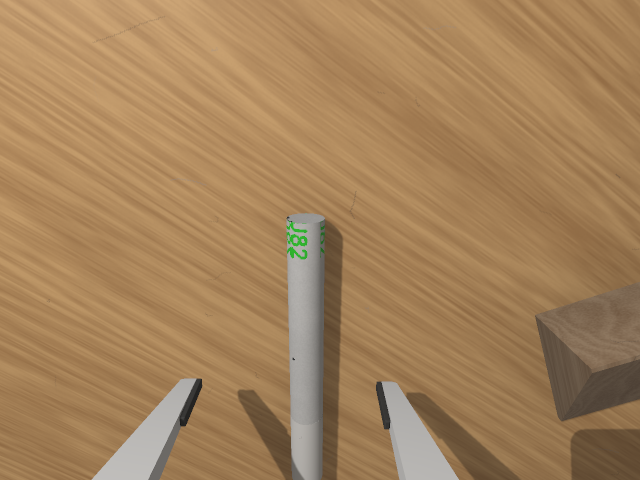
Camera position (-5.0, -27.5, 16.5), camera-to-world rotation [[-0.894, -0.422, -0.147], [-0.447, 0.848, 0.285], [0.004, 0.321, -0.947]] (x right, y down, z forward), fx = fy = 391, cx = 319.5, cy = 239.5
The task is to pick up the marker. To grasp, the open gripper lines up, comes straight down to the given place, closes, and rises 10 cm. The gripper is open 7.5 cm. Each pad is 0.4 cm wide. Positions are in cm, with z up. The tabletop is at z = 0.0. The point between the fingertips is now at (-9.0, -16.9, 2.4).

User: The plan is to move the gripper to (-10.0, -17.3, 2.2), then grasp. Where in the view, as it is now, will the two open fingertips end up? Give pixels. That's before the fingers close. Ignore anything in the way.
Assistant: (229, 379) and (400, 382)

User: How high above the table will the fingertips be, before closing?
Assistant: 2.2 cm

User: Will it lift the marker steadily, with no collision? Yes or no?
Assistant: No
